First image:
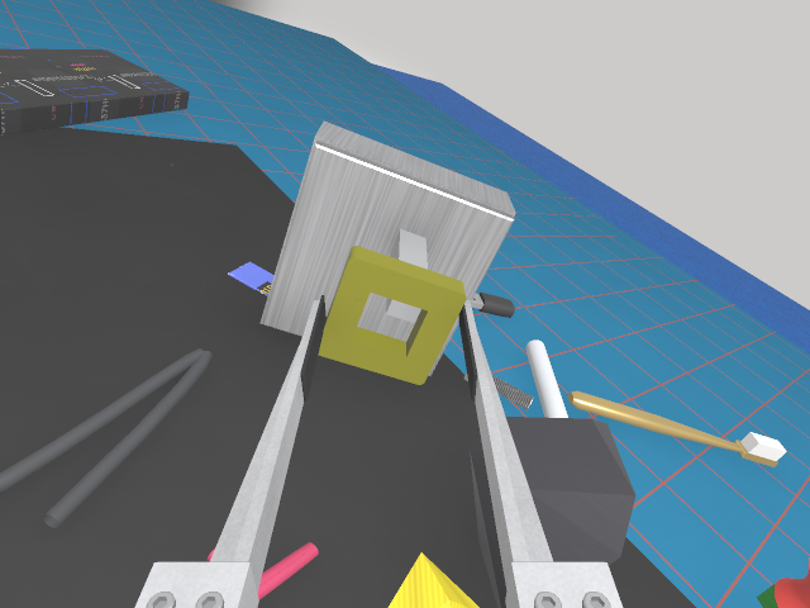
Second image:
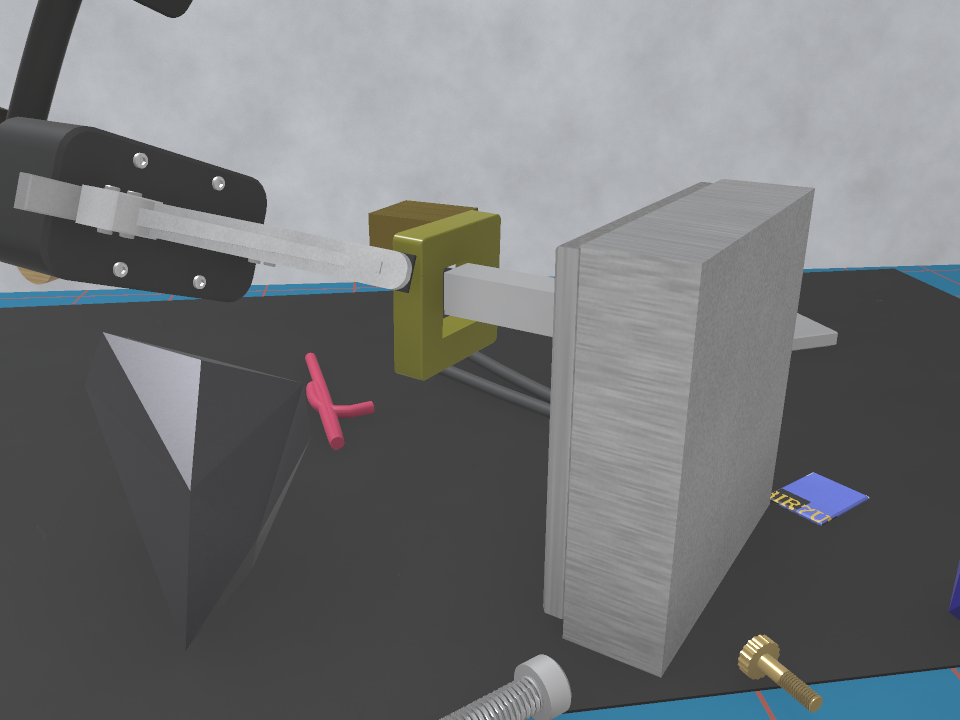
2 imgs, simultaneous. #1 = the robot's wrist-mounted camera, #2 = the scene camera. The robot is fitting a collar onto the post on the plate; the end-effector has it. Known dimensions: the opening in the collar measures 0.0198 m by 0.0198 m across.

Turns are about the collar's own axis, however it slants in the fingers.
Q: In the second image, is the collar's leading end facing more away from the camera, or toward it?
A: toward
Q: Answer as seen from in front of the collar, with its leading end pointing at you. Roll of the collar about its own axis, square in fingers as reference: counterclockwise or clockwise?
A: counterclockwise
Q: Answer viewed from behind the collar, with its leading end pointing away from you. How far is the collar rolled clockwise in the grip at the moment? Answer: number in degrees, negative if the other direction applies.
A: 21
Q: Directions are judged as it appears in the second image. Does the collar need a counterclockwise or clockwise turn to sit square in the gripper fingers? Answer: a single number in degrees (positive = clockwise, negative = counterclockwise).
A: 21
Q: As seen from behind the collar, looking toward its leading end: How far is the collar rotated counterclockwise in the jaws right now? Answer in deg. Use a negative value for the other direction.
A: -21
